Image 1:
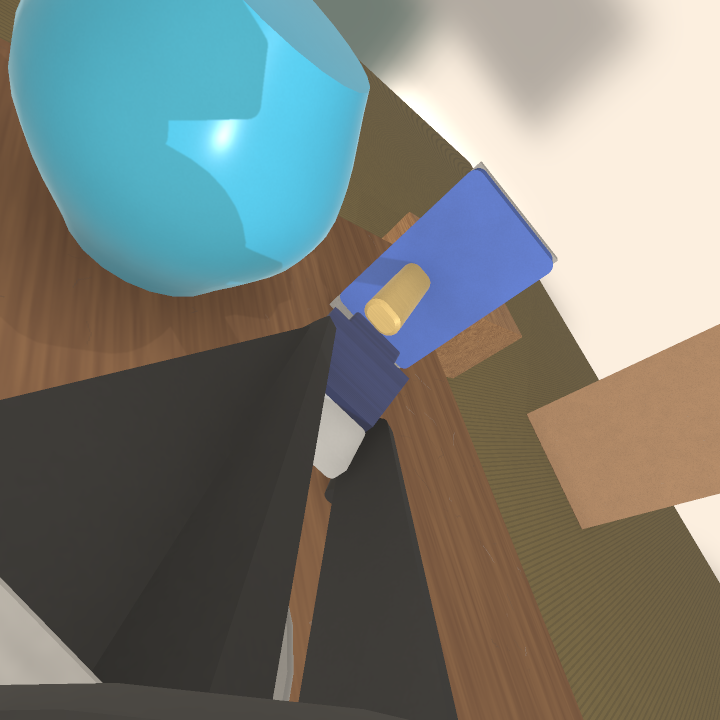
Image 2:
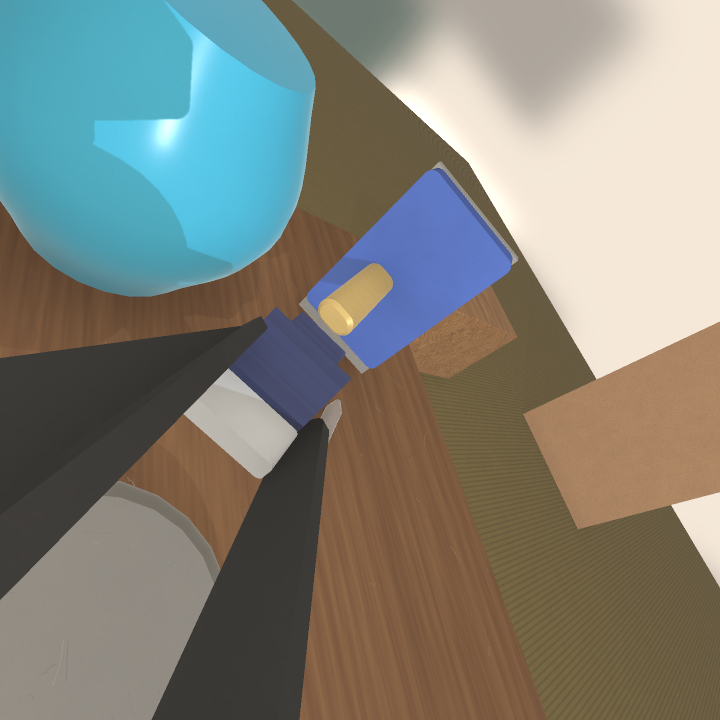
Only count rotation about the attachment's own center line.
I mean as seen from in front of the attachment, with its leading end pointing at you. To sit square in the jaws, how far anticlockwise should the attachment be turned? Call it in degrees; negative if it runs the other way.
19

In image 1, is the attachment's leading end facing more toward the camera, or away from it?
away

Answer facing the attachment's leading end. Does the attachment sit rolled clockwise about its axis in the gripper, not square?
yes
